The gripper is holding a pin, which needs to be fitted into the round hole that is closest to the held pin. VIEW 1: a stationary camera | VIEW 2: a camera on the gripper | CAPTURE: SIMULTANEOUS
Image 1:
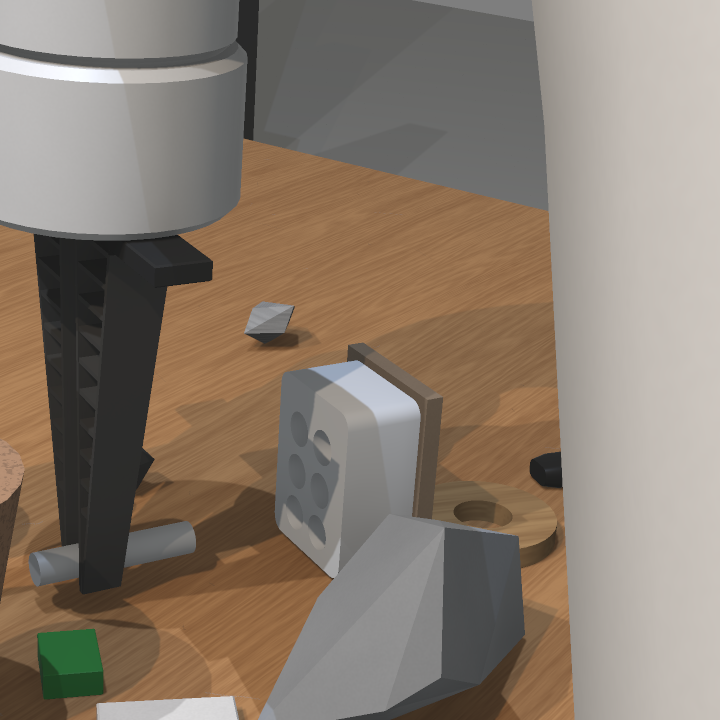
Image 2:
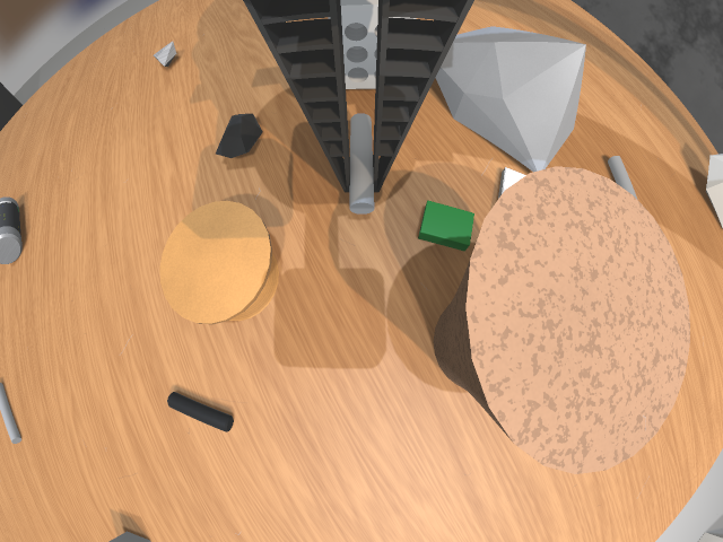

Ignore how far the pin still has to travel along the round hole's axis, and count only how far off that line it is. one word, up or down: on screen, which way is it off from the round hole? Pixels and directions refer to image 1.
down
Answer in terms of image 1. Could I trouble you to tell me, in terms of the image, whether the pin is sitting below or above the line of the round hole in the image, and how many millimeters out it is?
Below, 0.6 mm
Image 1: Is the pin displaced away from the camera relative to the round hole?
No
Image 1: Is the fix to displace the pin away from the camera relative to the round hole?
Yes
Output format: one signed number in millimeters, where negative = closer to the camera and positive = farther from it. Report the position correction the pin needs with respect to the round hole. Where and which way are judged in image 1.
1.2
